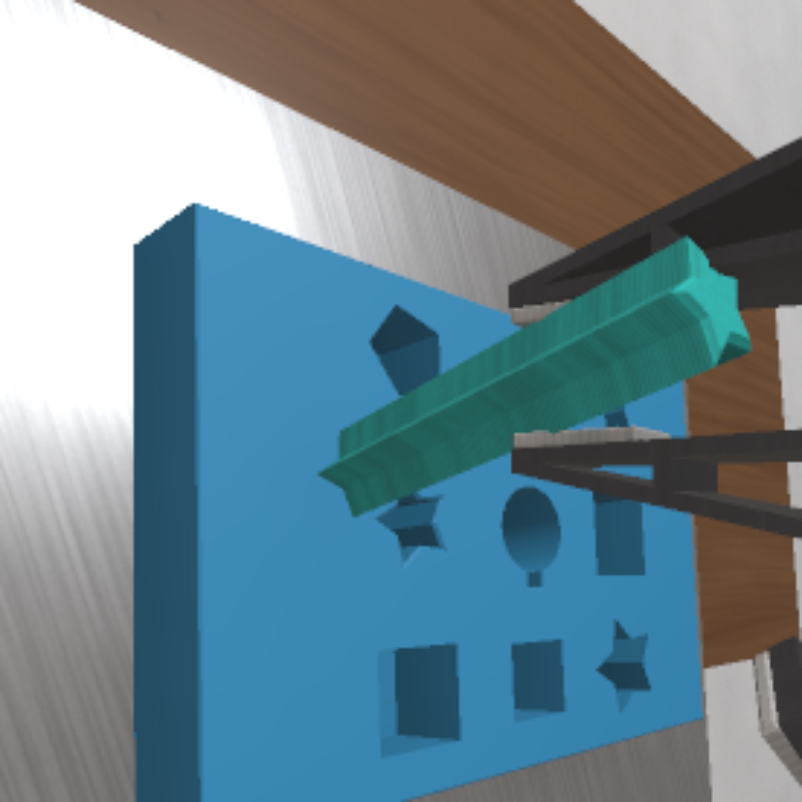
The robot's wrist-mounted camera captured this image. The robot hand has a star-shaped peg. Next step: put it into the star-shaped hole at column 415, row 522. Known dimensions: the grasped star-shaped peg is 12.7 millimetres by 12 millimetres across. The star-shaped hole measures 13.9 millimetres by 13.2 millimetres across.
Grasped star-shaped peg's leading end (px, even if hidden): (356, 475)
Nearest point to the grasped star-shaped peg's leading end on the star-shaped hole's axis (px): (450, 516)
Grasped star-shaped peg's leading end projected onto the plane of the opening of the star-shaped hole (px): (321, 483)
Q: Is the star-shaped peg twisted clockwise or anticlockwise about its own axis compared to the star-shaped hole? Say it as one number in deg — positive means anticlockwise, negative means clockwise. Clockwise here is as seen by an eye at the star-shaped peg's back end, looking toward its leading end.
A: 4
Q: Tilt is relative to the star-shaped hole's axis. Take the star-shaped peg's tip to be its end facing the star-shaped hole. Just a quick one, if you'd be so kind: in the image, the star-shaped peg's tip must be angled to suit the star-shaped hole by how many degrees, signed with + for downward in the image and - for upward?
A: -7°
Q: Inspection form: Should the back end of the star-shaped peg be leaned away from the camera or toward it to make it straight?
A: The back end should be leaned 3° away from the camera.
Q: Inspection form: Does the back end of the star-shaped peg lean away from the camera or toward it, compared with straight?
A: The back end leans 3° toward the camera.
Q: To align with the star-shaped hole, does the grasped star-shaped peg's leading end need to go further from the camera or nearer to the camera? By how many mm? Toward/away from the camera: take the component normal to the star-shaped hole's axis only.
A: Further, 16 mm
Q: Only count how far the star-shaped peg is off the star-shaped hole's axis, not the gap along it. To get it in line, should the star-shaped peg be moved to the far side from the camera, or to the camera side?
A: To the far side from the camera, 16 mm.
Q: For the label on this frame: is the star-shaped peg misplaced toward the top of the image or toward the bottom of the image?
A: Top
